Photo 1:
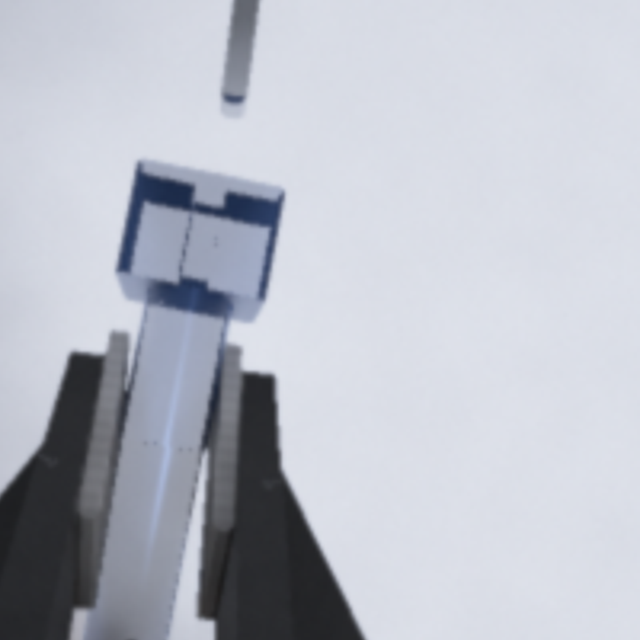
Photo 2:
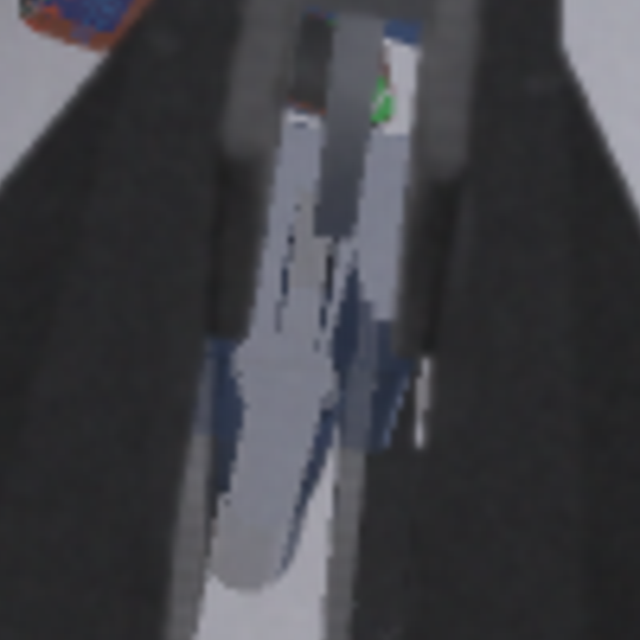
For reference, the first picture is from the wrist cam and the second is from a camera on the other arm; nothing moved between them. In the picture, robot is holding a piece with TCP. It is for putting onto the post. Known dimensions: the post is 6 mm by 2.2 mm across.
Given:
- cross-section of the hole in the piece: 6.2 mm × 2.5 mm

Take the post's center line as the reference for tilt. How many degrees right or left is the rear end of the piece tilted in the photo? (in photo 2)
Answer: 3° left.
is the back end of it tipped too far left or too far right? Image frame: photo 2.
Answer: left
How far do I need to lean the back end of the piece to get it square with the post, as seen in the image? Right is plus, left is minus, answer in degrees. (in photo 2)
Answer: 3°
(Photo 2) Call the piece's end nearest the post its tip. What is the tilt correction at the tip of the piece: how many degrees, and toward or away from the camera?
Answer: 4° toward the camera
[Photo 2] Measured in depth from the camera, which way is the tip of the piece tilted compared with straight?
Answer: Away from the camera
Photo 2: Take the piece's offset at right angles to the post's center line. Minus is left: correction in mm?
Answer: 1.0 mm
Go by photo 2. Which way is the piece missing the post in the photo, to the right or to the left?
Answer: It's missing it to the left.
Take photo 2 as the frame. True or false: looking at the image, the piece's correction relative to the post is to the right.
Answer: True
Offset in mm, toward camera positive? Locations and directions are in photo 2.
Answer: -0.7 mm
